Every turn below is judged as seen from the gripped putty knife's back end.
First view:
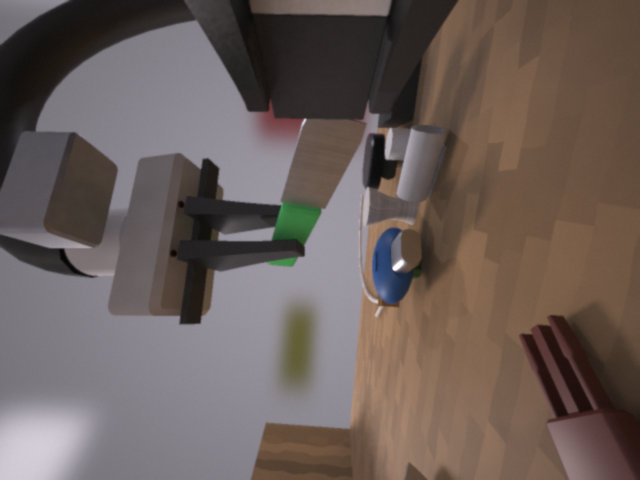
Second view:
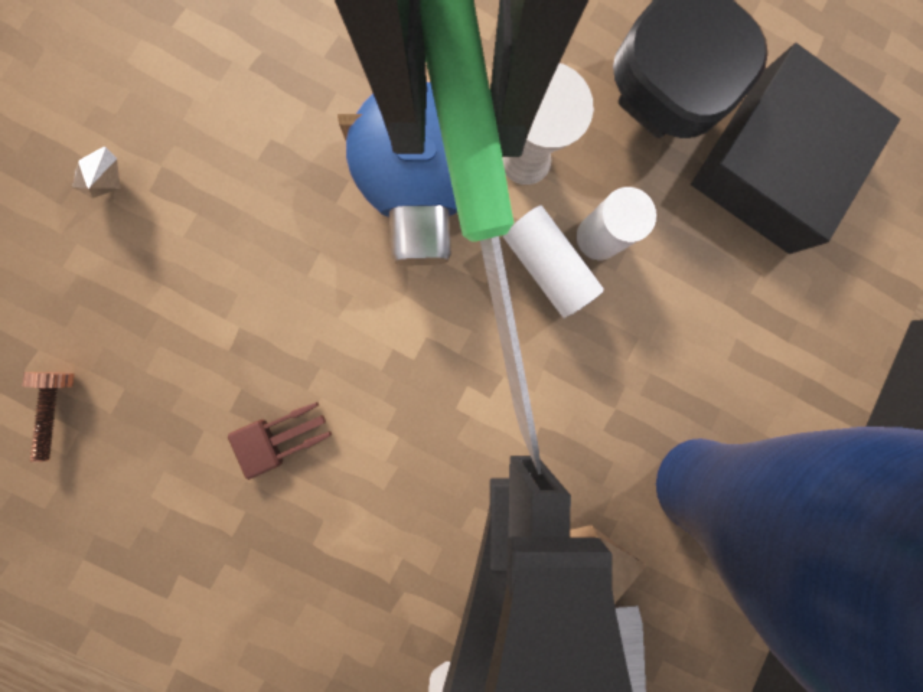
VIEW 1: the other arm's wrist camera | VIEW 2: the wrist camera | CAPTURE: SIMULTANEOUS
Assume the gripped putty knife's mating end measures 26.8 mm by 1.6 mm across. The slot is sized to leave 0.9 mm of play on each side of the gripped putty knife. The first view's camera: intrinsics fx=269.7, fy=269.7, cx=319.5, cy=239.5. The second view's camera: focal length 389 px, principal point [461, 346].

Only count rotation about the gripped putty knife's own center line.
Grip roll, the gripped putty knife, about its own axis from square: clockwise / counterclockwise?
Counterclockwise
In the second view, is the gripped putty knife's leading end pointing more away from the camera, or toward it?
Away
